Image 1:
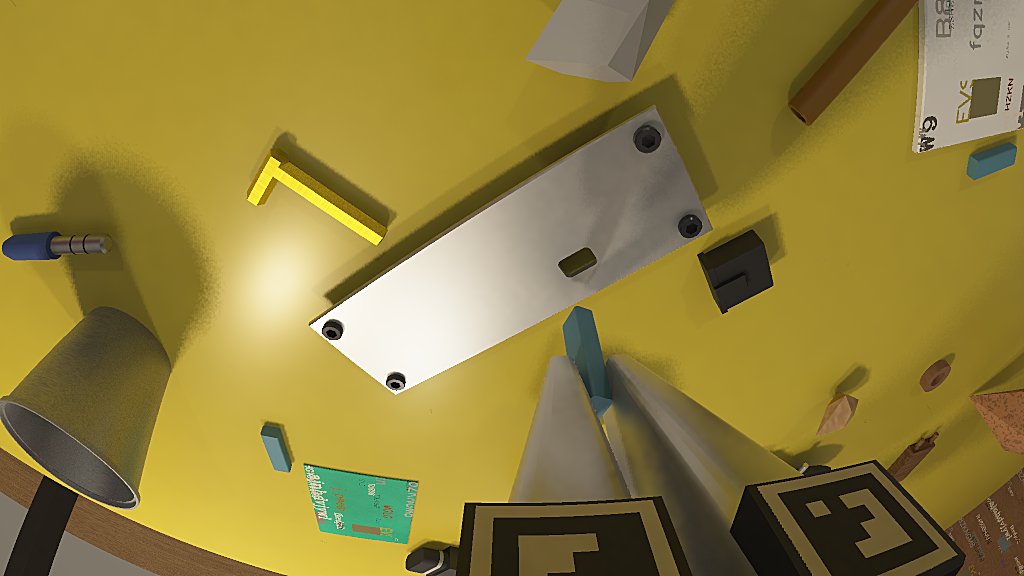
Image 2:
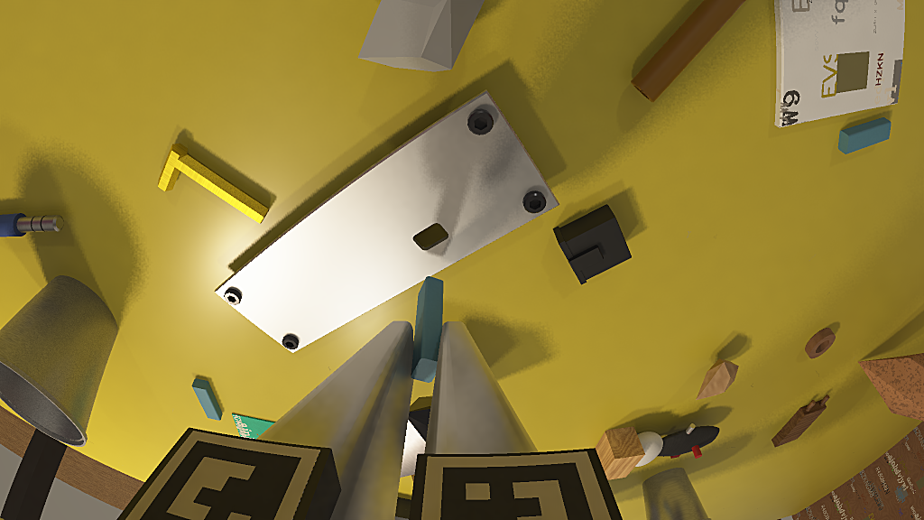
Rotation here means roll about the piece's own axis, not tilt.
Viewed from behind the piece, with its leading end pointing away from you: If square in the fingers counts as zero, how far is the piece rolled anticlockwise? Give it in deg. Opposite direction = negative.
-23
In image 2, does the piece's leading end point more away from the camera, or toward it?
Away
